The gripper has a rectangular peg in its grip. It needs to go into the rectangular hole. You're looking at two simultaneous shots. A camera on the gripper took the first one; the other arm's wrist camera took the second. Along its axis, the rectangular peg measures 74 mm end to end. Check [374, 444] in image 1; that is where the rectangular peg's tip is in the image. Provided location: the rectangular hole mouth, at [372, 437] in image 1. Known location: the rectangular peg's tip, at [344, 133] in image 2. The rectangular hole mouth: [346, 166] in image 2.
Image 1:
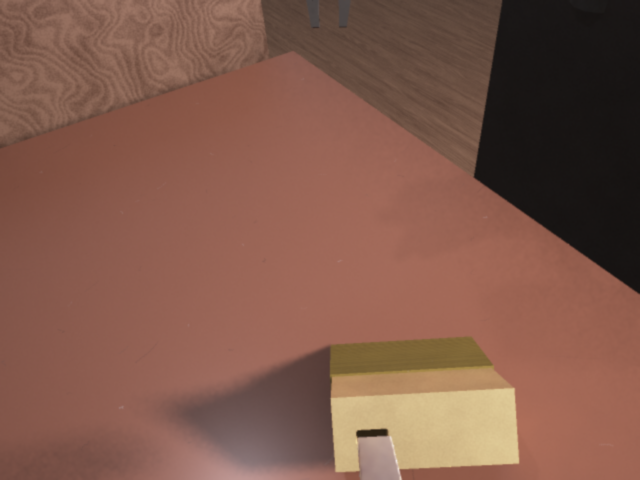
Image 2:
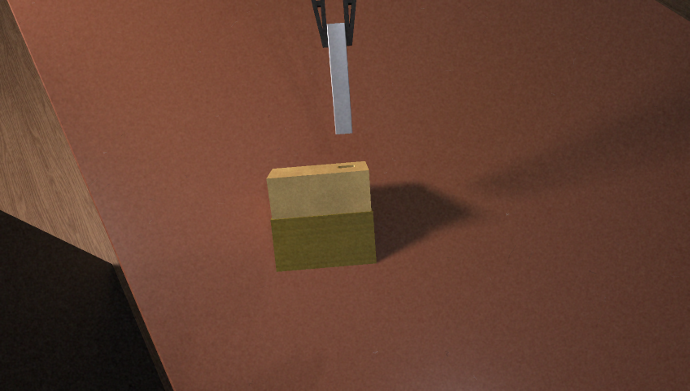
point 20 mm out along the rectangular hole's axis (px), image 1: [375, 458]
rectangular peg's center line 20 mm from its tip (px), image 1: [378, 470]
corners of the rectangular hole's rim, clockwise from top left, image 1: [355, 430], [388, 428], [389, 444], [356, 446]
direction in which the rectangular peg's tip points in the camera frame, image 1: [0.04, -0.01, 1.00]
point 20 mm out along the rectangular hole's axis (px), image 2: [344, 141]
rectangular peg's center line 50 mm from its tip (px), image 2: [338, 61]
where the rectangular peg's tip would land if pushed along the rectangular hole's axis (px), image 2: [346, 168]
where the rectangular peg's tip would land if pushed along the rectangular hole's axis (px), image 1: [370, 418]
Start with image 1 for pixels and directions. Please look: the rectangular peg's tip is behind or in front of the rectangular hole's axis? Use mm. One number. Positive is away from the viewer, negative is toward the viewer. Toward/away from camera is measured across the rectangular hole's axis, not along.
-8.0
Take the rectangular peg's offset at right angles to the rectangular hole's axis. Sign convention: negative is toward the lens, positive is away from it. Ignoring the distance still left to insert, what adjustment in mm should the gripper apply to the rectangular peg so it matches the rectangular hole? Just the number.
8.0
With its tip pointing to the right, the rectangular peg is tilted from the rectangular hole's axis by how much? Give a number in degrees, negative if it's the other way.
0
